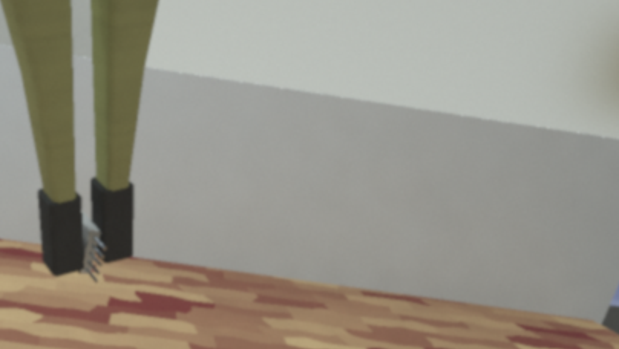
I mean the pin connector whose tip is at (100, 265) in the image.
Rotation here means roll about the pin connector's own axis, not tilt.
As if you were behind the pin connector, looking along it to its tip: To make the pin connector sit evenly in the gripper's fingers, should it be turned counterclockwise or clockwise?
Clockwise

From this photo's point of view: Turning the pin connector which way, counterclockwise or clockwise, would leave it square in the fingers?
Counterclockwise

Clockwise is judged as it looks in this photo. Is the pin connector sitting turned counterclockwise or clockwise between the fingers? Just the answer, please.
Clockwise
